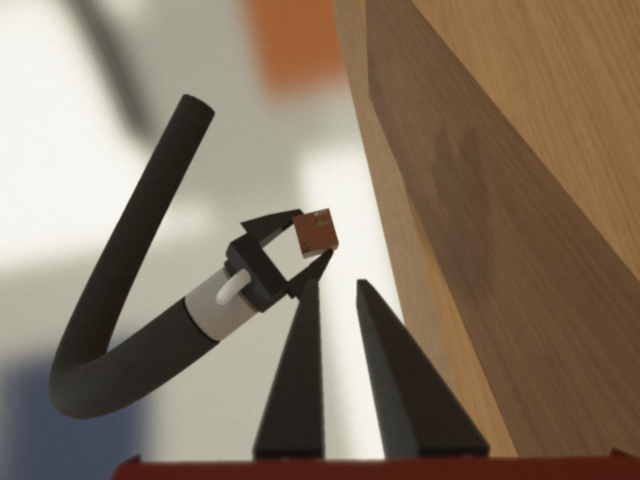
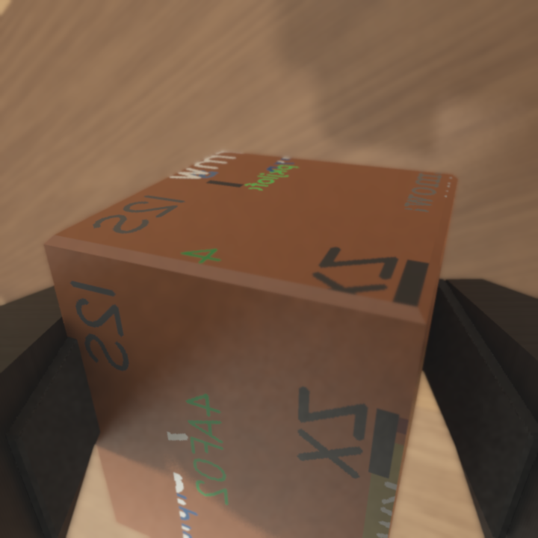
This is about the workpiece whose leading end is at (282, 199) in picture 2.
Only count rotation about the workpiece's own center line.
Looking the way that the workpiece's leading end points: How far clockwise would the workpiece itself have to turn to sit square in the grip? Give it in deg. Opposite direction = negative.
22.6

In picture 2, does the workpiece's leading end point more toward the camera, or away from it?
Toward

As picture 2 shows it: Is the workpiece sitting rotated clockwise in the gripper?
Yes

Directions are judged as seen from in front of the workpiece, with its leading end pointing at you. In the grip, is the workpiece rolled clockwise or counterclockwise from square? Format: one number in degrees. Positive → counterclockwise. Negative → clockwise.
-22.6

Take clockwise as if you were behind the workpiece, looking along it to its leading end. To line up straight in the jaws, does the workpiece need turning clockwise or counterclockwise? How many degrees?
22.6° clockwise
